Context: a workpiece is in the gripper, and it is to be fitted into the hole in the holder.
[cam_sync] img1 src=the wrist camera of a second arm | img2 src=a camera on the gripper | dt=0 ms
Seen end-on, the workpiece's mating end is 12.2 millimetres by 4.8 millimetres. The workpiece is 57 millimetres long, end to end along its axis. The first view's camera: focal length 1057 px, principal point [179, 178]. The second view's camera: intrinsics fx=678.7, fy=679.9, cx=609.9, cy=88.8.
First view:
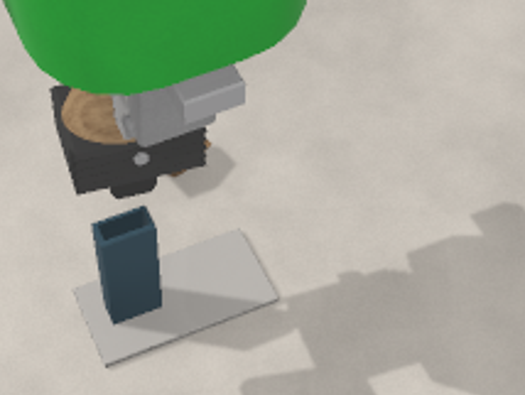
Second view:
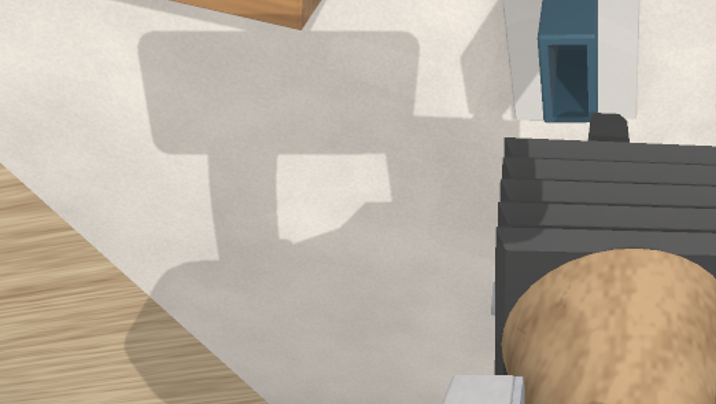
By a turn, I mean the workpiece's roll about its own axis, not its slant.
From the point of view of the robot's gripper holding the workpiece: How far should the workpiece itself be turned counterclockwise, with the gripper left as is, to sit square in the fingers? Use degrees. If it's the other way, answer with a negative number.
6.3
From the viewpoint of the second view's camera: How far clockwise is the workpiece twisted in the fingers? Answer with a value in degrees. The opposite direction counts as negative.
6.3
